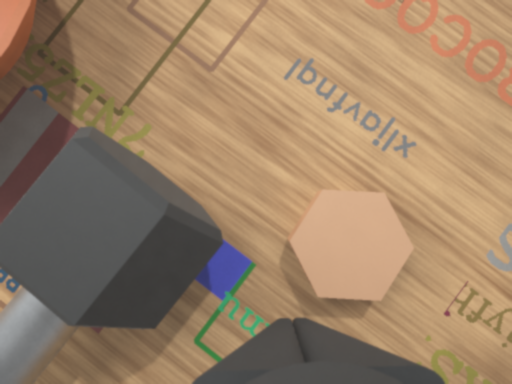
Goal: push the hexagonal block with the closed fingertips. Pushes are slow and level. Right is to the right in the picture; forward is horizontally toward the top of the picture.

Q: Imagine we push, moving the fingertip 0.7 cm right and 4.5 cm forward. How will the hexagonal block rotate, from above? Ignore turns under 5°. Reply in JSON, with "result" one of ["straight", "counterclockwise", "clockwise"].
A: {"result": "clockwise"}

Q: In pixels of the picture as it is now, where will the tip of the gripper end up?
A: (308, 223)
